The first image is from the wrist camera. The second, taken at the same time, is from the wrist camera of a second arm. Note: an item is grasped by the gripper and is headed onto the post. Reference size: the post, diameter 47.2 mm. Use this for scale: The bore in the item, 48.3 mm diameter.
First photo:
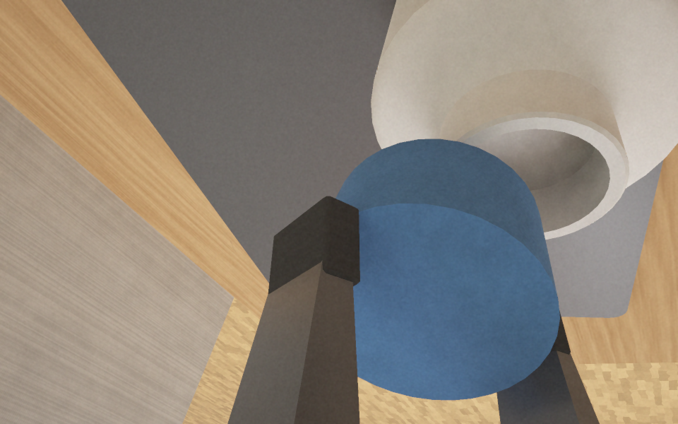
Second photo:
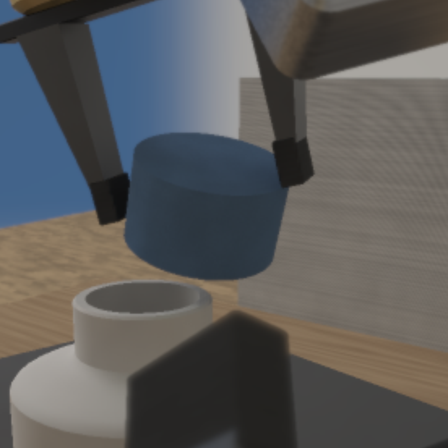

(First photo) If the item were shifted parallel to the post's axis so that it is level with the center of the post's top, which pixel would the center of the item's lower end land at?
(435, 191)
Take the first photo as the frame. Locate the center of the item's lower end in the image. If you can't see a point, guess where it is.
(431, 233)
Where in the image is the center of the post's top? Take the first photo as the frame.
(525, 187)
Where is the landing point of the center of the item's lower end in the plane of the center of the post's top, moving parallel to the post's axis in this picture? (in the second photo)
(199, 285)
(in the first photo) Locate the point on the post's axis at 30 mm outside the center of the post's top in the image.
(533, 283)
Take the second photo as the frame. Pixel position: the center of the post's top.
(142, 296)
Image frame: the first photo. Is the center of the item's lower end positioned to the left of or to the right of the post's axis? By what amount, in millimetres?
left, 23.5 mm
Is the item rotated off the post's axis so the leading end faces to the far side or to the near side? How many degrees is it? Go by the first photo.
far side, 17 degrees
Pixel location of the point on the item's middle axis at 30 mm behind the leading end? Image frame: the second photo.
(212, 162)
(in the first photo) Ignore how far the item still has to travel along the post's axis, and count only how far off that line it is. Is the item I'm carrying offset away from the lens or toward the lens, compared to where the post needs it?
It's offset away from the lens.
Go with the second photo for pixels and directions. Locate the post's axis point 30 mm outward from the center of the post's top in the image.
(140, 208)
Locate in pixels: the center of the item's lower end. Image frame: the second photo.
(198, 243)
